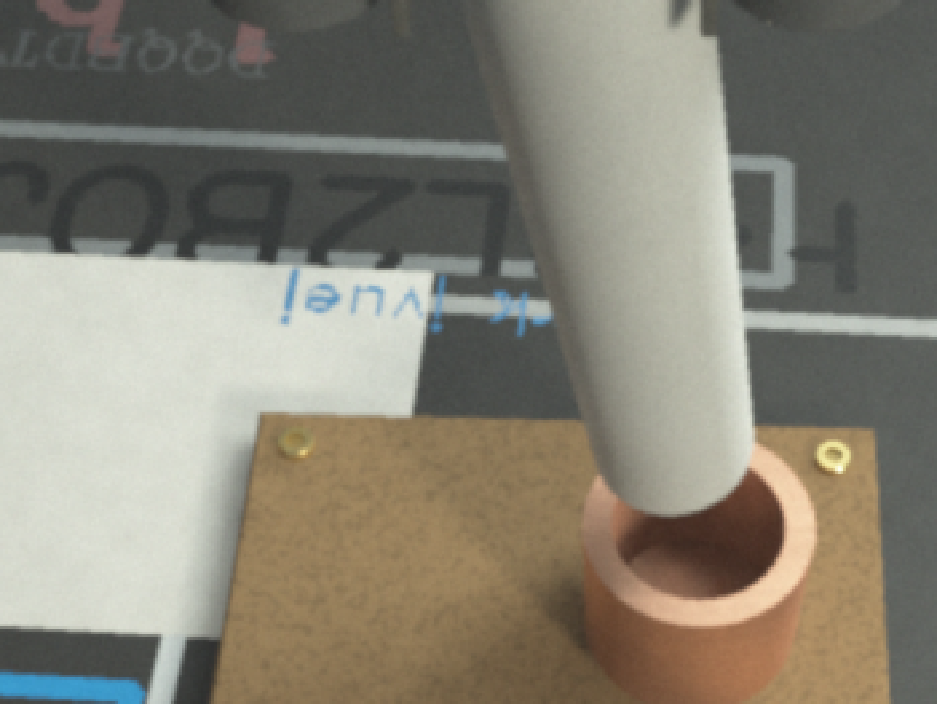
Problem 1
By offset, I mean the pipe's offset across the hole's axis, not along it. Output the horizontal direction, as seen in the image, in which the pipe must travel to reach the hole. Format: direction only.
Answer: right
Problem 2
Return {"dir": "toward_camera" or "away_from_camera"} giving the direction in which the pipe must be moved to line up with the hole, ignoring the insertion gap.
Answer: {"dir": "toward_camera"}
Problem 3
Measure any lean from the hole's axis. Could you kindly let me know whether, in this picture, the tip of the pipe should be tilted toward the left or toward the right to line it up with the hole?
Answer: The tip should be tilted toward the left.
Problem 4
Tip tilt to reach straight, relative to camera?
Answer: 7° toward the camera.
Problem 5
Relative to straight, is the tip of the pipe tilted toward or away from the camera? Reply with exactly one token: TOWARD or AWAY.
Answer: AWAY
